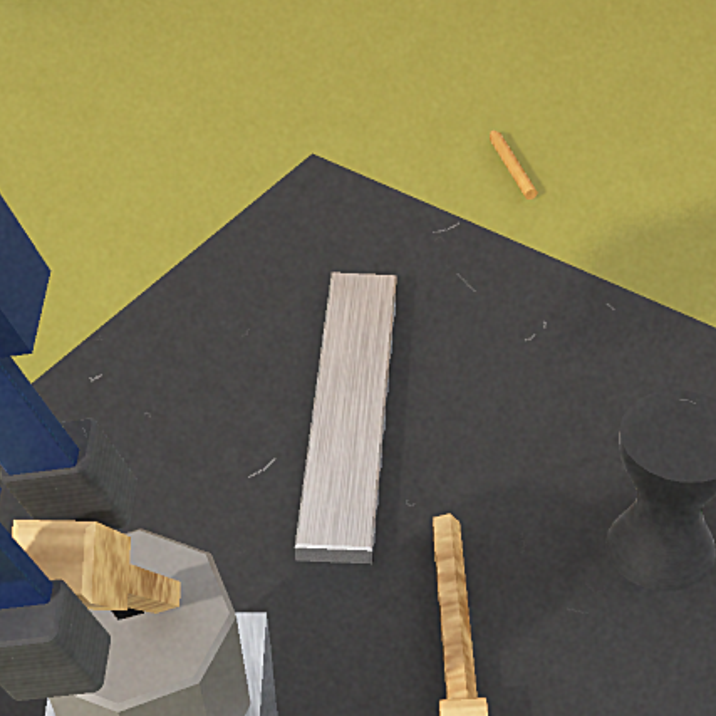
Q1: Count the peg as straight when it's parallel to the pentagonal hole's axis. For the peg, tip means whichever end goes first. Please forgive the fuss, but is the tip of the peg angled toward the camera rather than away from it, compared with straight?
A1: No
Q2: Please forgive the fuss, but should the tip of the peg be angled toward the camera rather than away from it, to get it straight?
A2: Yes
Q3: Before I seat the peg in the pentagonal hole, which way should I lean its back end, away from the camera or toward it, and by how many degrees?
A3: Away from the camera, by 27 degrees.
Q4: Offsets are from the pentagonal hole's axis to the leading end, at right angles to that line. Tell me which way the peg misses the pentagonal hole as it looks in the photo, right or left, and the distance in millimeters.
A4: Right, 6.2 millimeters
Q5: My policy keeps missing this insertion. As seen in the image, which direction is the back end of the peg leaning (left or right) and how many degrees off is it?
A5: Left, 10 degrees
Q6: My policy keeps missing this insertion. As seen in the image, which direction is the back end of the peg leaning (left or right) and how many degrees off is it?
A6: Left, 10 degrees
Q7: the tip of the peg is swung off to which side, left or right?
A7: right
